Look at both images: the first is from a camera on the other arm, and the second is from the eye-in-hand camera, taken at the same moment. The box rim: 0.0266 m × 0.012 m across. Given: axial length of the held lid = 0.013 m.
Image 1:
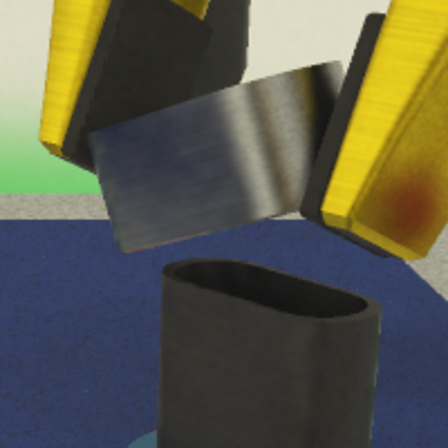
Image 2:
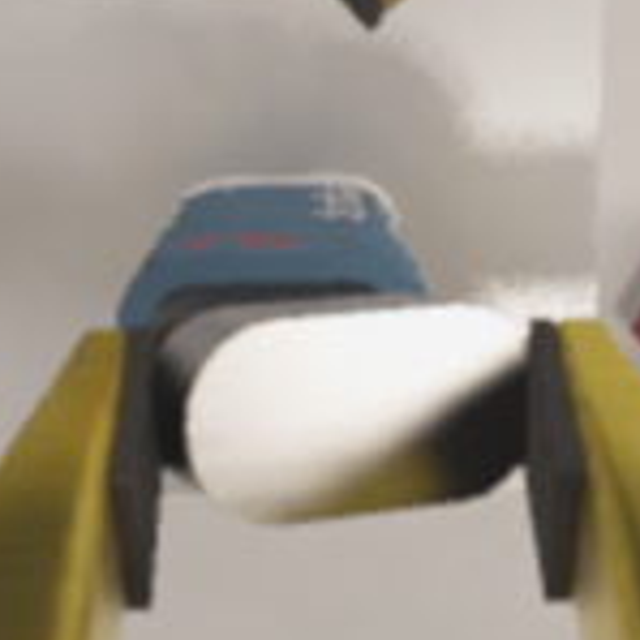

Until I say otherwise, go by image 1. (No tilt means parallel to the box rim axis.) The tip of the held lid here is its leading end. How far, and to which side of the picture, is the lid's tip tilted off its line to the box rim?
18° to the right
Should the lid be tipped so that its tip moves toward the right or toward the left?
Its tip should move toward the left.
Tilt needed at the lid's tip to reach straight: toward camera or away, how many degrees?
Away, 12°
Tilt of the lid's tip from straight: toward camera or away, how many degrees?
Toward, 12°
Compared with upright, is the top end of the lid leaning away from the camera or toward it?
away
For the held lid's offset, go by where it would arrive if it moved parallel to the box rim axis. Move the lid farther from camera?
No
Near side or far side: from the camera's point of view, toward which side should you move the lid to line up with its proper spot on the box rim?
Near side
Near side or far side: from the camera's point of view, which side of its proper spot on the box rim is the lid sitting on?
Far side
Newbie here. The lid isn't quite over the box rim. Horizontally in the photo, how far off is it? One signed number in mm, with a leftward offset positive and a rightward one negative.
+3.2 mm
